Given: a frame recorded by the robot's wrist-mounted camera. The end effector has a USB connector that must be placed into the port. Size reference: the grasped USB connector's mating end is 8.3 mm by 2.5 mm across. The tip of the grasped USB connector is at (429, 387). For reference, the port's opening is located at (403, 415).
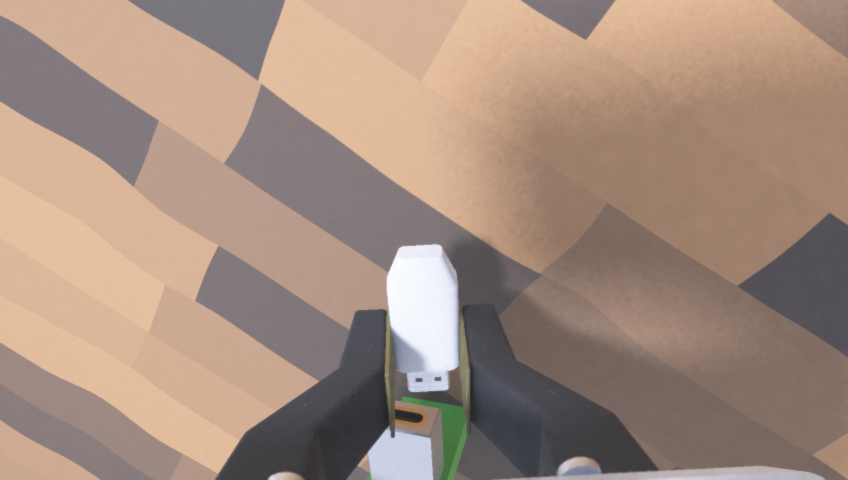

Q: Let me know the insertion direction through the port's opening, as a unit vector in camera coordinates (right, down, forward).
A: [0.05, 0.86, 0.52]
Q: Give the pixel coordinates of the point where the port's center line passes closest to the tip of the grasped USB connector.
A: (400, 381)
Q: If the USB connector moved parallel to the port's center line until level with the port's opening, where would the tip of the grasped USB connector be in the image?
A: (431, 421)
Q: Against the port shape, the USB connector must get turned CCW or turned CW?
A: CW
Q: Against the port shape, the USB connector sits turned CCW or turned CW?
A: CCW
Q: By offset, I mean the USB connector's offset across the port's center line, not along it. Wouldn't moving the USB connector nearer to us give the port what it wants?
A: No
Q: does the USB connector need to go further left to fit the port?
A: yes
